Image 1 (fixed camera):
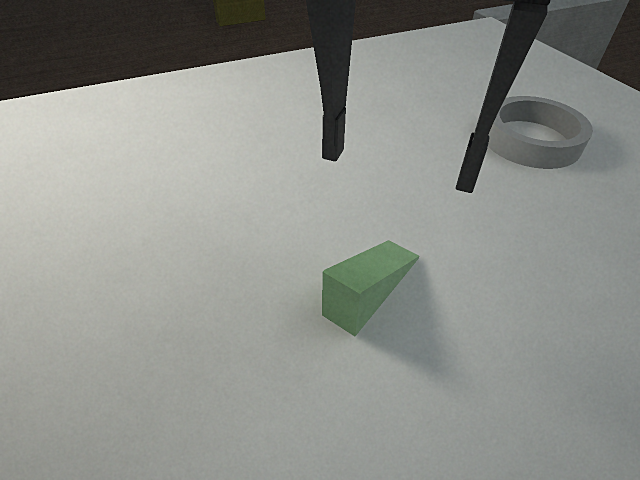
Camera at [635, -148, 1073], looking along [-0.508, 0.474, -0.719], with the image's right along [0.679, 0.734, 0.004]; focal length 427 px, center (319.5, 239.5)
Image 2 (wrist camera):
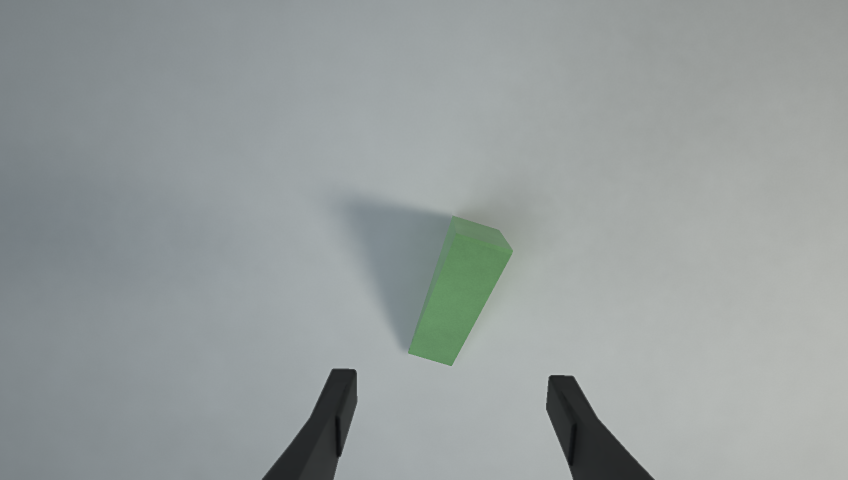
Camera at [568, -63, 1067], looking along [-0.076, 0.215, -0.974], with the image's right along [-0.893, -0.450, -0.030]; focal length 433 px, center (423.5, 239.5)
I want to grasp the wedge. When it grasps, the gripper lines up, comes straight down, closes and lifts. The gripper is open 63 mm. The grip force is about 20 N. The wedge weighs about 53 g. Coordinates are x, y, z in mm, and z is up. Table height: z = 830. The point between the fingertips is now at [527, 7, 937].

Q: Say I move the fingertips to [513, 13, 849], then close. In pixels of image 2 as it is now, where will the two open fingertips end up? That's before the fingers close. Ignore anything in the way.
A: [406, 315] and [523, 318]

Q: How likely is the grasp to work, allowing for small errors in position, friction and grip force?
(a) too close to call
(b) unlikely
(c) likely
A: a
